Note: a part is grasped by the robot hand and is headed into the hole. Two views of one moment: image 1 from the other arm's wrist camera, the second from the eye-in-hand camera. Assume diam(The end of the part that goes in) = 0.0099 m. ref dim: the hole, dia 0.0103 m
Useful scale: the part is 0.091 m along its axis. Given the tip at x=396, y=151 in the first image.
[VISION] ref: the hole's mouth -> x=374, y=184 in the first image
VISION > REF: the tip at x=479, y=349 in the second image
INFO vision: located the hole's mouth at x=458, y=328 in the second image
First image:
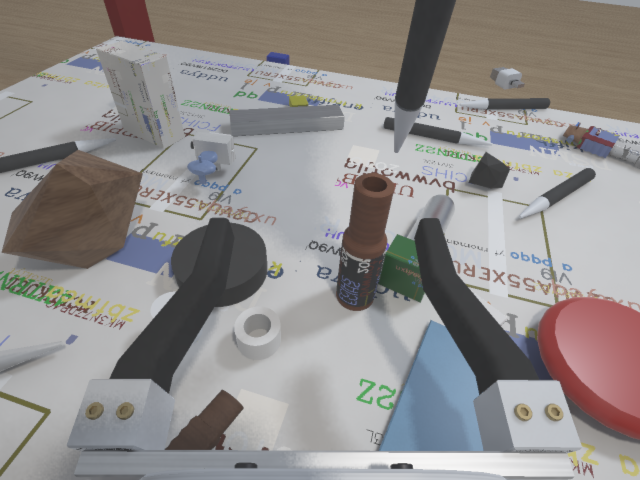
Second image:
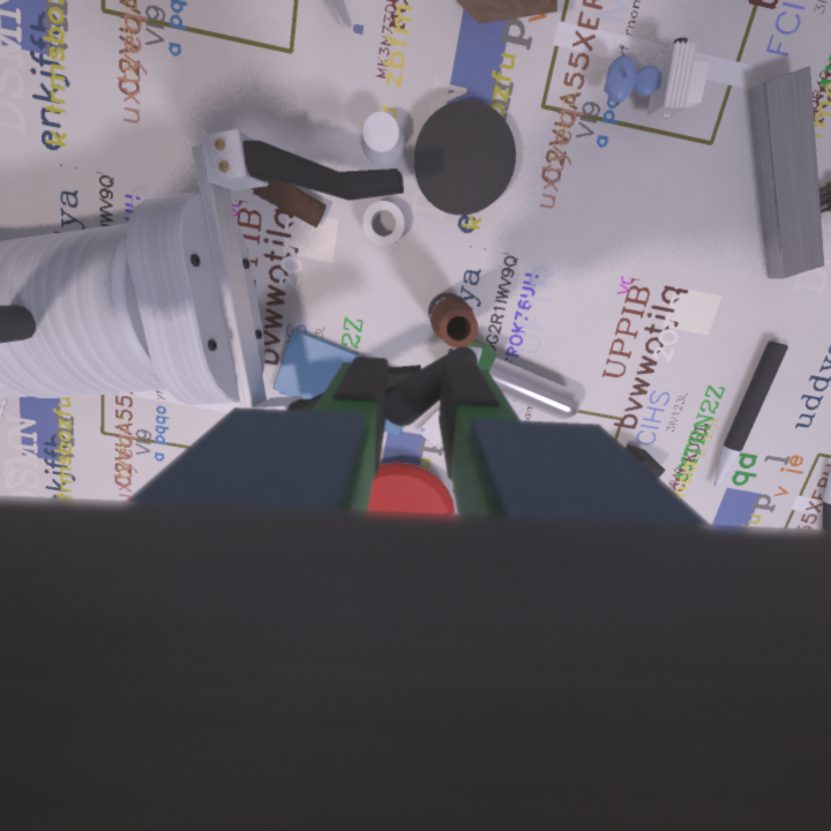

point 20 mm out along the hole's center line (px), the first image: x=382, y=140
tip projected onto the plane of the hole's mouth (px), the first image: x=391, y=175

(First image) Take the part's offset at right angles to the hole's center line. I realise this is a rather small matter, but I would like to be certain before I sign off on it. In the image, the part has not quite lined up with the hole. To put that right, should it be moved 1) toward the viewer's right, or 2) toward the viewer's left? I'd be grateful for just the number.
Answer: 2

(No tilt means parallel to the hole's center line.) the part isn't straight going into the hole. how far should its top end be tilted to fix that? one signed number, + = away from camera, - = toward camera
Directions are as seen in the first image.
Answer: +19°

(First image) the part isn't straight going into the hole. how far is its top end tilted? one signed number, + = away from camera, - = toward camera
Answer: -19°
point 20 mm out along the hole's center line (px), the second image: x=463, y=335
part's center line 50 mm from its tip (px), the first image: x=426, y=36
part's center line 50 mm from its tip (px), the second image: x=446, y=373
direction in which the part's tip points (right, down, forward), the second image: [0.32, -0.26, 0.91]
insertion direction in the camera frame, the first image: [-0.05, 0.70, 0.71]
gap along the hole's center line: 12 mm
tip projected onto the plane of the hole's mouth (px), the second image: x=475, y=345

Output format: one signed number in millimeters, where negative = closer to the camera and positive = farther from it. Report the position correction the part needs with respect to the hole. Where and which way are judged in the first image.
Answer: -8

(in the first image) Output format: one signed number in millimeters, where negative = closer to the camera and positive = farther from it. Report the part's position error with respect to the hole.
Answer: 8

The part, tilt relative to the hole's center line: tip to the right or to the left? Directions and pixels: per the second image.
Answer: right
